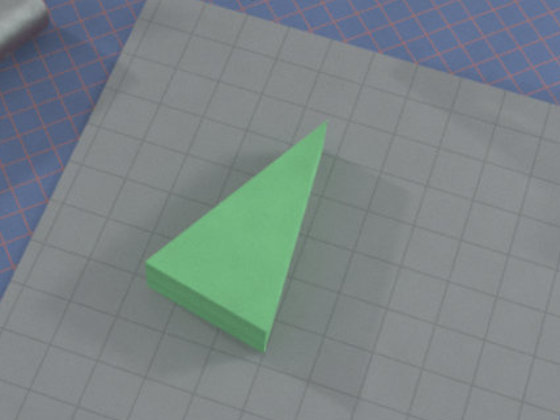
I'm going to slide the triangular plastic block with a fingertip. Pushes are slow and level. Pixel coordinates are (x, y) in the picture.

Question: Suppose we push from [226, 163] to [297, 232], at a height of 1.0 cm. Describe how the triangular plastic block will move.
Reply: It slides, and turns clockwise by about 35° (seen from above).
